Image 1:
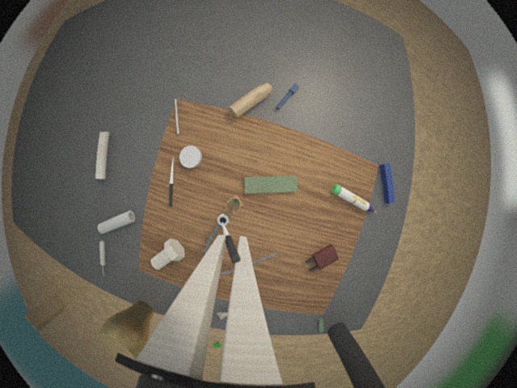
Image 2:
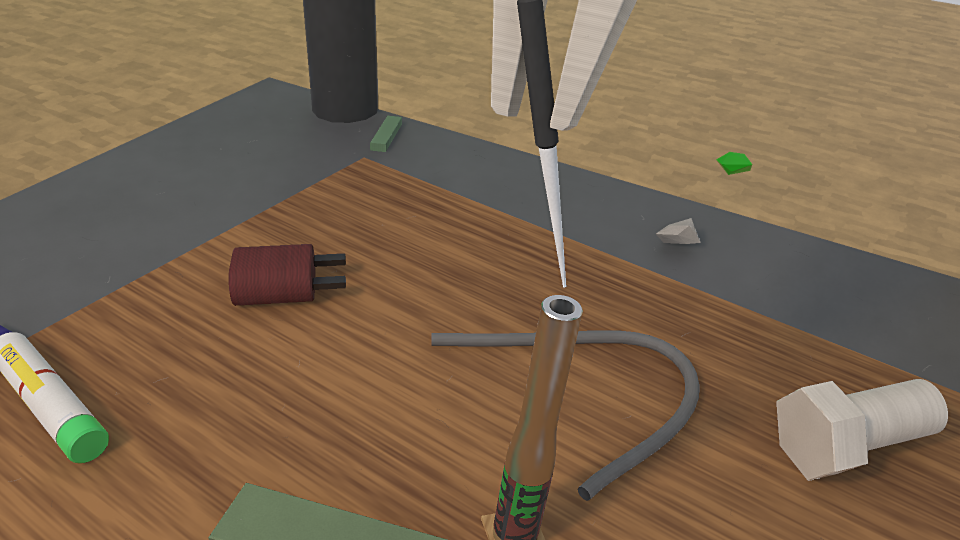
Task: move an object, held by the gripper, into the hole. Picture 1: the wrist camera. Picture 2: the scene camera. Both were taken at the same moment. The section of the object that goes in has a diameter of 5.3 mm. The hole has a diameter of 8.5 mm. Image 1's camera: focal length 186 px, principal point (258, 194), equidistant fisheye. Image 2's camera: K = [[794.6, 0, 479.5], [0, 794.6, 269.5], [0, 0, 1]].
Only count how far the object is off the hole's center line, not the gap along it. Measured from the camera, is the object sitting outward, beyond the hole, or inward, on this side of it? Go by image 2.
Outward
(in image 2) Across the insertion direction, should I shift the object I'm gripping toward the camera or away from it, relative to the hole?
I should shift it toward the camera.
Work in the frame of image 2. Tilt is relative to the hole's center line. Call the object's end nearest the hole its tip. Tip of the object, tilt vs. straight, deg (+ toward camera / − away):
3°
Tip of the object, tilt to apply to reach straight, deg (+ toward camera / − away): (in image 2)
-3°
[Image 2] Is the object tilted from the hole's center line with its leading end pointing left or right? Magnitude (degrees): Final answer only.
16 deg right
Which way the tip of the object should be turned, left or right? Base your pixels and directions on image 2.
It should be turned to the left.
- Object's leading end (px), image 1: (222, 223)
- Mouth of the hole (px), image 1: (222, 220)
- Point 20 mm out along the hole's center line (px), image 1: (219, 225)
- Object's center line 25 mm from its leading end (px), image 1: (224, 230)
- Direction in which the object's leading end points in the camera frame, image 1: [-0.28, -0.13, 0.95]
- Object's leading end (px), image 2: (564, 286)
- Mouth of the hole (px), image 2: (562, 306)
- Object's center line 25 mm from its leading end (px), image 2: (556, 216)
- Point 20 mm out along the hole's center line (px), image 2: (572, 255)
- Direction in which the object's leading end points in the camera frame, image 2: [0.16, 0.87, 0.47]
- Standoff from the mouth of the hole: 7.2 mm
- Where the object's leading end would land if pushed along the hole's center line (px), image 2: (561, 304)
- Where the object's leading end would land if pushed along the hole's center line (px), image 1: (223, 221)
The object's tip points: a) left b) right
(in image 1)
a
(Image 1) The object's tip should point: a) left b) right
b
